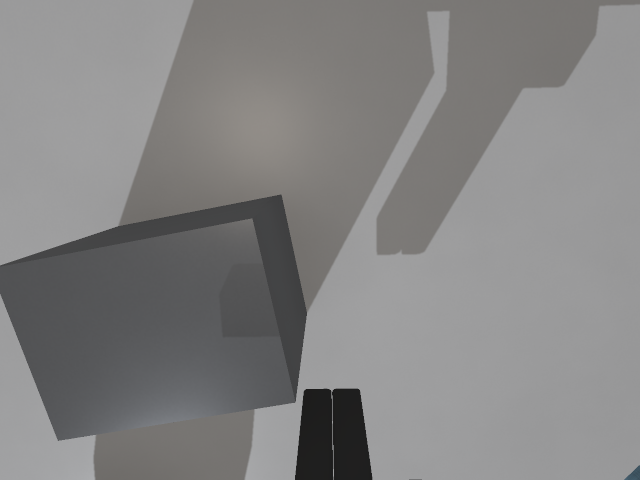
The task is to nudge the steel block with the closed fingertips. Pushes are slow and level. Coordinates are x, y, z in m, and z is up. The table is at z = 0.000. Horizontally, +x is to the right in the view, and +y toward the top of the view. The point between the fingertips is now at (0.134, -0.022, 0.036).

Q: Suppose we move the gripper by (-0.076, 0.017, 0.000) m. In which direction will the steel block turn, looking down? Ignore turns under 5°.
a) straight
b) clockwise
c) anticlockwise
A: b

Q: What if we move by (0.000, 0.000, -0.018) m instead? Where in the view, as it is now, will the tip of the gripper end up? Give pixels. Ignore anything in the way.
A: (331, 378)

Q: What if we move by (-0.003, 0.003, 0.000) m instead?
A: (322, 399)

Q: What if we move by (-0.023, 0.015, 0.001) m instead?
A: (266, 371)

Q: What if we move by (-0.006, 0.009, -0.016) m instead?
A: (316, 361)

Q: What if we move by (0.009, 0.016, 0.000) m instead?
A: (356, 365)
